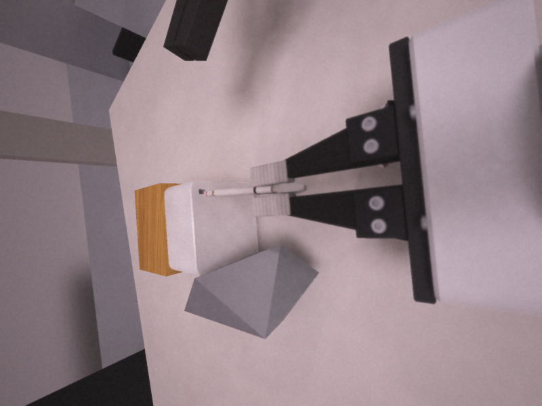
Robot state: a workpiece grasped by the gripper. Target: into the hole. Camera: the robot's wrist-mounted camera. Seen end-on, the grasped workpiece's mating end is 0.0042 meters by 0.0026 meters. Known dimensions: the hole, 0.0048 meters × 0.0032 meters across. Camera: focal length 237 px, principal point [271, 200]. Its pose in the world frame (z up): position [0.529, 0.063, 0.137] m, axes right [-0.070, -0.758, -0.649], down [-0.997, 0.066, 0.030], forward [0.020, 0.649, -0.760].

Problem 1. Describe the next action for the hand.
Swing the workpiece's tail end 4 degrees up in the image and 5 degrees towards the camera, pivoting on its leading end. Twist it 8 degrees counterclockwise, as seen from its tail end. Move the workpiece 2 mm up in the image and 3 mm away from the camera. Then guide it straight in.
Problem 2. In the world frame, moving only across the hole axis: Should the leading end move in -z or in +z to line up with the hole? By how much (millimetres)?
-z, 3 mm
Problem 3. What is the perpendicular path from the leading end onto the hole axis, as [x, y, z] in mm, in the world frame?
[2.3, 0.0, -2.6]
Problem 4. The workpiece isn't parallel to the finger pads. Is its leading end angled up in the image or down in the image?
up
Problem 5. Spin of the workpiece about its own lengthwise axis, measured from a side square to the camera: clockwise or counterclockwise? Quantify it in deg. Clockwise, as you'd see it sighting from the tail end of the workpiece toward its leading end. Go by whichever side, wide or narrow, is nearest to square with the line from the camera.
Can't tell exactly from this view: probably between 40 degrees clockwise and 1 degree counterclockwise. I'd look again from closer, or from another side.
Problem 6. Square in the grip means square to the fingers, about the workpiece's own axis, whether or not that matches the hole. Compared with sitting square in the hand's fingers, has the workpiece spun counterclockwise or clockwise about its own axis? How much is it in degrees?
Hard to tell from this view: somewhere between 36 degrees clockwise and 5 degrees counterclockwise. I'd look again from closer, or from another side.
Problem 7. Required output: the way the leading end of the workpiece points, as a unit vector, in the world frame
[0.04, 0.99, 0.09]
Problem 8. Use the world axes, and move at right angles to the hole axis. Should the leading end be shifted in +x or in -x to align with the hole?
+x
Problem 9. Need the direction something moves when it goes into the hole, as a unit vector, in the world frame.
[-0.02, 1.00, 0.00]
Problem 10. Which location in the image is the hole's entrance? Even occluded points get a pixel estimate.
[202, 191]
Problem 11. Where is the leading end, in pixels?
[206, 194]
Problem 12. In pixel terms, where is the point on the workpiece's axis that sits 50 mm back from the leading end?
[273, 189]
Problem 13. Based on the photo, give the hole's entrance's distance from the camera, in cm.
15.9 cm
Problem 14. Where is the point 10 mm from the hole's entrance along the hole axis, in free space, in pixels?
[211, 190]
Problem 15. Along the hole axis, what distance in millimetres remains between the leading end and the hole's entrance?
8 mm
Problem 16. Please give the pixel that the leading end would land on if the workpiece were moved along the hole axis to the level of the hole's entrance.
[198, 195]
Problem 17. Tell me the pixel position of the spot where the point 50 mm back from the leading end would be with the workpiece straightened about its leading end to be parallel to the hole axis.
[267, 183]
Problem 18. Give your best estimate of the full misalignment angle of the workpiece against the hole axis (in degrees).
6 degrees
